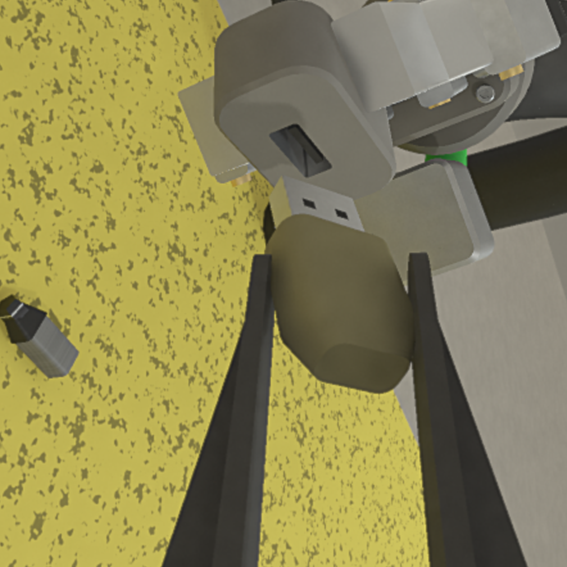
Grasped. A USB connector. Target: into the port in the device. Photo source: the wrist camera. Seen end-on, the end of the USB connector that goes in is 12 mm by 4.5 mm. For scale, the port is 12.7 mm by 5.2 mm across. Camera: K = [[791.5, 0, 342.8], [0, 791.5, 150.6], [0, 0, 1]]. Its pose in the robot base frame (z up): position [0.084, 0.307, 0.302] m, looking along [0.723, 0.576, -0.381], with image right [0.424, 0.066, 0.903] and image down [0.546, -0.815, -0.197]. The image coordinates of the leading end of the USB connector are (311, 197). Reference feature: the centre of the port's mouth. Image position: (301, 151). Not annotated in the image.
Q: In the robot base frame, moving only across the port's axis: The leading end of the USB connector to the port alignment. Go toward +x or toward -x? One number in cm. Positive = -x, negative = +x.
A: -0.26
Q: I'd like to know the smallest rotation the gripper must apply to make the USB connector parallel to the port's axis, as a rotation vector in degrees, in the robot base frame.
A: [13, 2, 11]
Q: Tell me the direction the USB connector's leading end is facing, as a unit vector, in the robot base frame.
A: [0.21, 0.89, -0.40]
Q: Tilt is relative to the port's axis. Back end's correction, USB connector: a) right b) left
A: b
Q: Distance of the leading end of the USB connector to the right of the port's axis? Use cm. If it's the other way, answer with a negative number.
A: 0.08
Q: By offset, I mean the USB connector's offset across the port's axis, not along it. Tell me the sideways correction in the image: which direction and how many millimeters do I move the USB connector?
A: Left, 0.8 mm
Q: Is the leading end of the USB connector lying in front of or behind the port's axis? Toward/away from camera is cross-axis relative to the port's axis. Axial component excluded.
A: in front
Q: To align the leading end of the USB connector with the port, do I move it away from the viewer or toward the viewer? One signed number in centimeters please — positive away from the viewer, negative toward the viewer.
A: 0.32
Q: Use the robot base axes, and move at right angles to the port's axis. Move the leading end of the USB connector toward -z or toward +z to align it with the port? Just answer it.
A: -z
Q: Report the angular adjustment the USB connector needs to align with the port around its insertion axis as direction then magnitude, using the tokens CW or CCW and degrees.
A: CW 32
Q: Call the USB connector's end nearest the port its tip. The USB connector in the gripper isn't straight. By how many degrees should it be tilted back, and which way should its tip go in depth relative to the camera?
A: 15°, tip toward the camera
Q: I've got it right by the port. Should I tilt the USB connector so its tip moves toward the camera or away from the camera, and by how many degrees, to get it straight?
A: Tip toward the camera, 15°
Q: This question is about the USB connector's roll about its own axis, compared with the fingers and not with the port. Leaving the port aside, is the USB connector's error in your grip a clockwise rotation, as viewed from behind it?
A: Yes
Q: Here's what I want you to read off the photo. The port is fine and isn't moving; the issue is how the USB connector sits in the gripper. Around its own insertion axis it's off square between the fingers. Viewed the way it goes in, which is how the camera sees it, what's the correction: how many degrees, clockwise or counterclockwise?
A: 30 degrees counterclockwise
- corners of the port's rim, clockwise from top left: (267, 134), (296, 122), (333, 167), (305, 178)
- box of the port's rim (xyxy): [267, 122, 333, 178]
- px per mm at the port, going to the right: 6.3
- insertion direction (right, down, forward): [-0.10, -0.75, 0.66]
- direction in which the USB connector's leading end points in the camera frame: [-0.21, -0.53, 0.82]
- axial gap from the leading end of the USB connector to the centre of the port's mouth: 1.20 cm
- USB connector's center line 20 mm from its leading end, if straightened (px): (321, 318)
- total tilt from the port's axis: 17°
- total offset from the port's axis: 0.33 cm
